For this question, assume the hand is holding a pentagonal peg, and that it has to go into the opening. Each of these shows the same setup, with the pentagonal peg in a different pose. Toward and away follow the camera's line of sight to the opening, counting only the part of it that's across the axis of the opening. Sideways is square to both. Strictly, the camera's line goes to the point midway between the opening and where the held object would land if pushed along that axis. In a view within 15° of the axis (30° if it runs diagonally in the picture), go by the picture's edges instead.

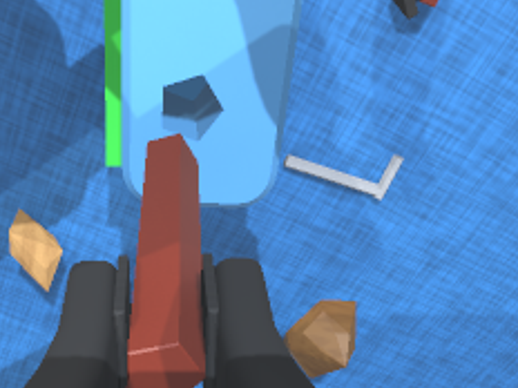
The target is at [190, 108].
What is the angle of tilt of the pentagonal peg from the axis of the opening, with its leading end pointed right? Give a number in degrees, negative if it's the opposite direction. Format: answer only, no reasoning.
2

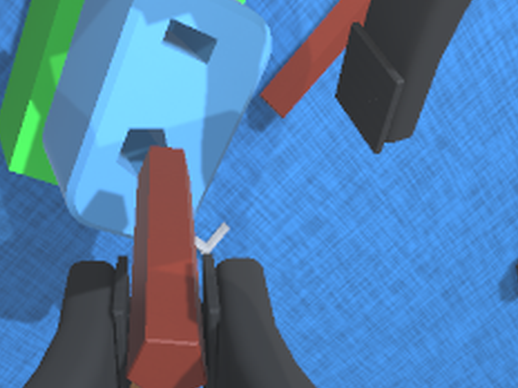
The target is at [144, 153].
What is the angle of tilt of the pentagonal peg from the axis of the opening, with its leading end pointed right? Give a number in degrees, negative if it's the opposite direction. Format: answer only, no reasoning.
15

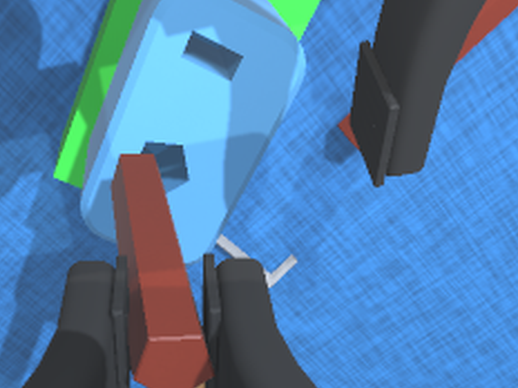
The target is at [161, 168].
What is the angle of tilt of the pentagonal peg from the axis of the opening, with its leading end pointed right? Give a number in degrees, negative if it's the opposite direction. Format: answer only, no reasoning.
-4

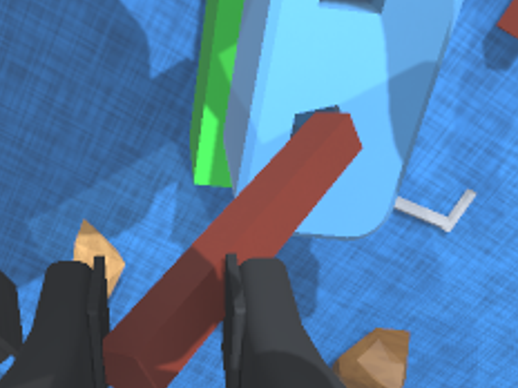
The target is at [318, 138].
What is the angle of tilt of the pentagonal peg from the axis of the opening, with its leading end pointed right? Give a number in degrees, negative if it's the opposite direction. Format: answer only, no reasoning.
34

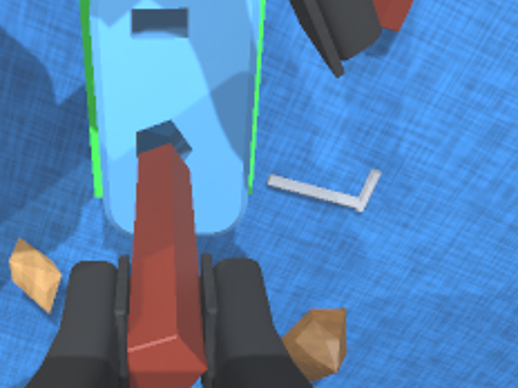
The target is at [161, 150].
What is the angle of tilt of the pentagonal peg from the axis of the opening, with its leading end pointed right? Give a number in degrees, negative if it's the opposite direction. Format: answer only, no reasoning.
0
